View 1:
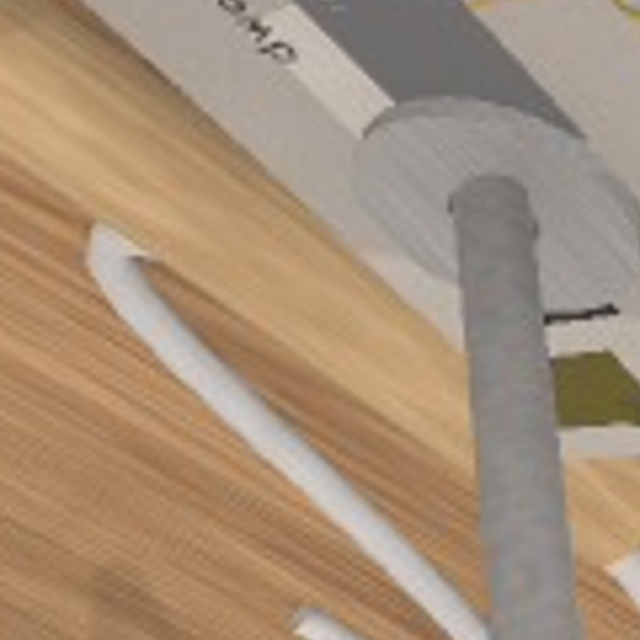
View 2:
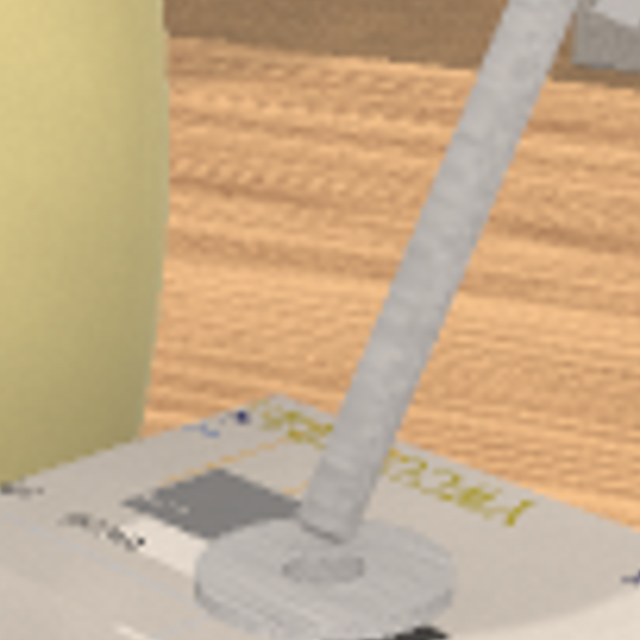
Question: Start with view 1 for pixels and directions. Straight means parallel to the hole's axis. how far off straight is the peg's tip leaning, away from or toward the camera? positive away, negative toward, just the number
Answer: +17°
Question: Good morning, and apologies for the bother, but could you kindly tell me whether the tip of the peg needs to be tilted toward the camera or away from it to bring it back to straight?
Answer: Toward
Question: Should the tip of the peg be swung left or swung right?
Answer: It should be swung right.
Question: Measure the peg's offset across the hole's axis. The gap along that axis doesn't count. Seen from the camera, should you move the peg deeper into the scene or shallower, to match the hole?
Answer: Deeper
